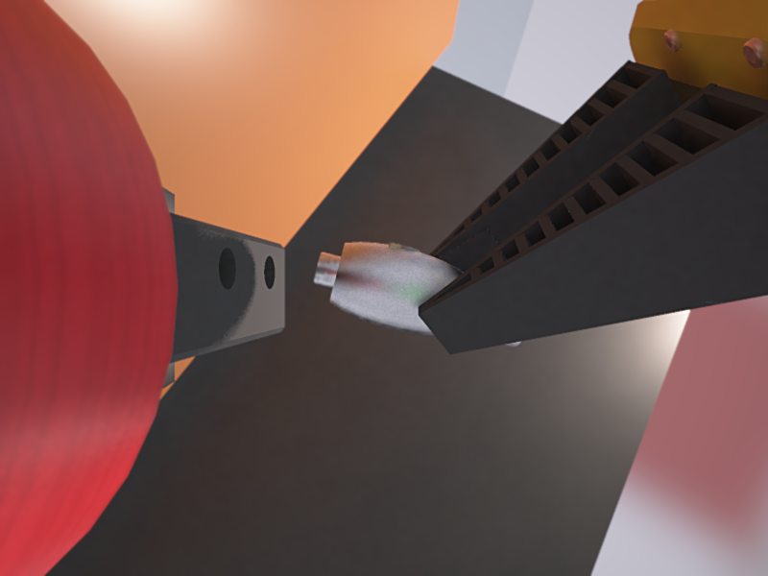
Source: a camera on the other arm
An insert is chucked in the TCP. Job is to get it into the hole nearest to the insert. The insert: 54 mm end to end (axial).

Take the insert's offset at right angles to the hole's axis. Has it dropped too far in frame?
No
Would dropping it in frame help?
Yes
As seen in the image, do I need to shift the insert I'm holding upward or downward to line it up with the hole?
downward
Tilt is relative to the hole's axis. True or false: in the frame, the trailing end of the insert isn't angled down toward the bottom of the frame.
False
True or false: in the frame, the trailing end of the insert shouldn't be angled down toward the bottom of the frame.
True
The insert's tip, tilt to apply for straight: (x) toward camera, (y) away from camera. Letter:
y
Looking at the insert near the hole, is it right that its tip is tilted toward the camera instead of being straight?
Yes
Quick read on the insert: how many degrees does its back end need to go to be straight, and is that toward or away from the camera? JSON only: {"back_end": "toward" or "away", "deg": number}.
{"back_end": "toward", "deg": 10}
